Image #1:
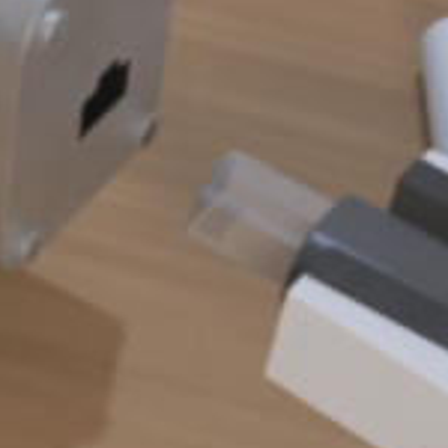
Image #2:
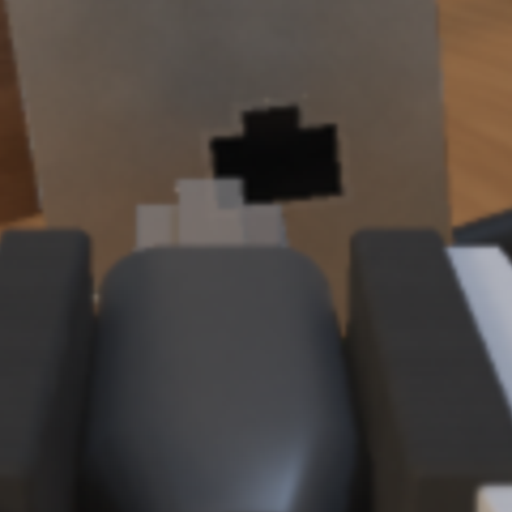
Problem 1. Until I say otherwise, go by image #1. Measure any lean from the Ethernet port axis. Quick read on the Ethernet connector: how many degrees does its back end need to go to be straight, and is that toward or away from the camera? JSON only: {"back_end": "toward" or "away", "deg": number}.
{"back_end": "toward", "deg": 4.6}
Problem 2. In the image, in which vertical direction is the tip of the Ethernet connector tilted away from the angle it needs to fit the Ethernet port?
Up
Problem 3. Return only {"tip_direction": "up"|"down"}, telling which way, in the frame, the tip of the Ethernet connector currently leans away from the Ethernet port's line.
{"tip_direction": "up"}
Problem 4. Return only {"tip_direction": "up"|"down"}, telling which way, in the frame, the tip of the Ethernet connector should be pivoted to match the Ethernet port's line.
{"tip_direction": "down"}
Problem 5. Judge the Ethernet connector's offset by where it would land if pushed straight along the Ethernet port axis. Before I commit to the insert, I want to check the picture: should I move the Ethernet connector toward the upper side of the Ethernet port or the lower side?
Move it toward the upper side in the picture.
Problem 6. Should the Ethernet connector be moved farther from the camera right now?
Yes
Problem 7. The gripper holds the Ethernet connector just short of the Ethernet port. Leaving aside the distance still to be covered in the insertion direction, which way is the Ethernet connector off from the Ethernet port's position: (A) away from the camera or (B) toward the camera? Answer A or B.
B
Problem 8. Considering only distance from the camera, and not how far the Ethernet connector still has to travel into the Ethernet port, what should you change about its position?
Move it farther from the camera
